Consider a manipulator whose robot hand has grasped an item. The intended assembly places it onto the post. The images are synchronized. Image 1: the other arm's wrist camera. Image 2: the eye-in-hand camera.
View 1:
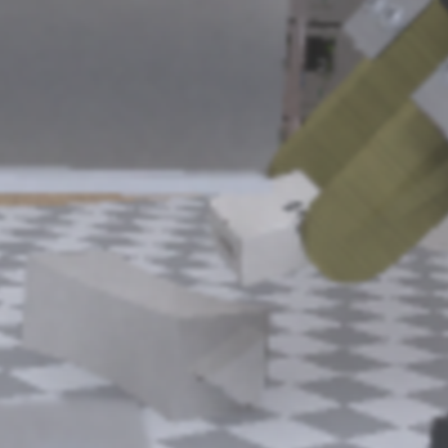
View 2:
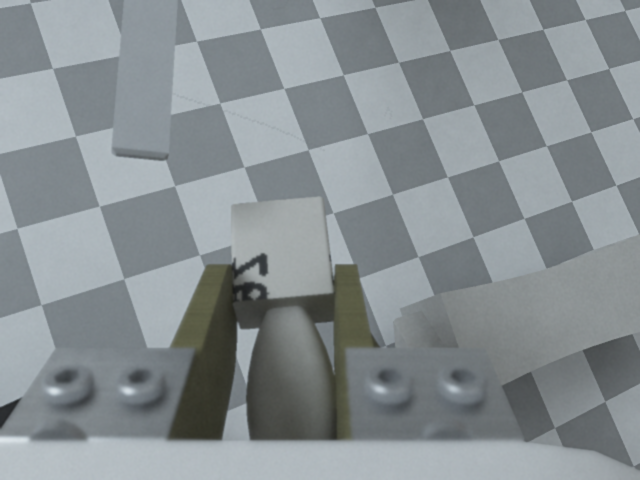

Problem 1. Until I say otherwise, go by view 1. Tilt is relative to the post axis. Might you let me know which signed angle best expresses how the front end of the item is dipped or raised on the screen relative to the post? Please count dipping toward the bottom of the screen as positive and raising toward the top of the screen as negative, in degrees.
+18°
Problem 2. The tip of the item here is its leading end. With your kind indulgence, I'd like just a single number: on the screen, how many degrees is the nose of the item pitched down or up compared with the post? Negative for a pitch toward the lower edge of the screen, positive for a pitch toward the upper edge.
-18°
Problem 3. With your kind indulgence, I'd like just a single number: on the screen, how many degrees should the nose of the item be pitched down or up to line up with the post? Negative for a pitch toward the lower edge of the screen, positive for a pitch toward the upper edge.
+18°
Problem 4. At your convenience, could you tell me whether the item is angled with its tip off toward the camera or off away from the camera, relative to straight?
Away
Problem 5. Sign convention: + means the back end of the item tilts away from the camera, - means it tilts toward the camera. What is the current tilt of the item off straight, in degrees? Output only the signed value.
-3
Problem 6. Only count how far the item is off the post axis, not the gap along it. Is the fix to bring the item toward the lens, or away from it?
Toward the lens, 27.7 mm.
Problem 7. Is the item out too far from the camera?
Yes
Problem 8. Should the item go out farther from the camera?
No
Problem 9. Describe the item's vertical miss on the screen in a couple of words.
Too far down
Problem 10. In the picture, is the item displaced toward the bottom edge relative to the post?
Yes
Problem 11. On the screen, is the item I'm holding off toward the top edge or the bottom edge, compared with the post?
bottom
